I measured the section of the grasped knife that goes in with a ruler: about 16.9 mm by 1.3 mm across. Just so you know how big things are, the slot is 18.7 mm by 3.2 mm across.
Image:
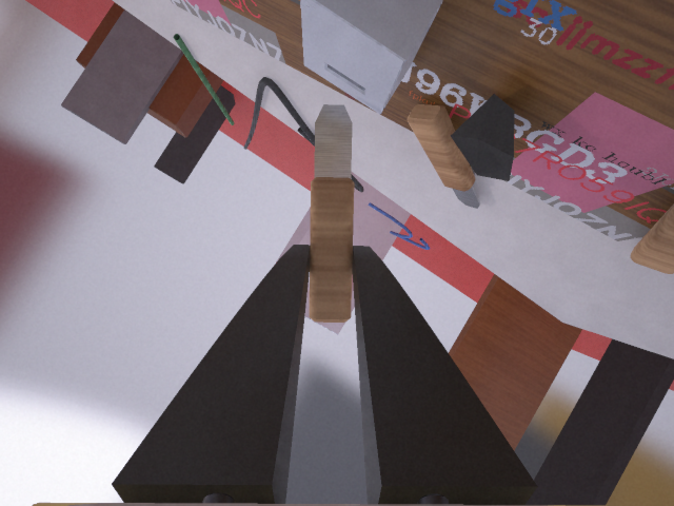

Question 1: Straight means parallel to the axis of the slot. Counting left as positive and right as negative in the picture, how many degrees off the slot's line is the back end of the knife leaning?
-31°
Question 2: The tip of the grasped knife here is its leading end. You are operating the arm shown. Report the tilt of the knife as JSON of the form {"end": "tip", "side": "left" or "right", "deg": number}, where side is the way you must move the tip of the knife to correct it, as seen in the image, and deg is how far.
{"end": "tip", "side": "right", "deg": 31}
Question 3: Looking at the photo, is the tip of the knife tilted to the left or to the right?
To the left.
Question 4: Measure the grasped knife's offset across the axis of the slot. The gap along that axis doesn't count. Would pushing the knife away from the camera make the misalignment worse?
Yes
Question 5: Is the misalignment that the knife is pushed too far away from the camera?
Yes
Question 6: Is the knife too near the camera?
No
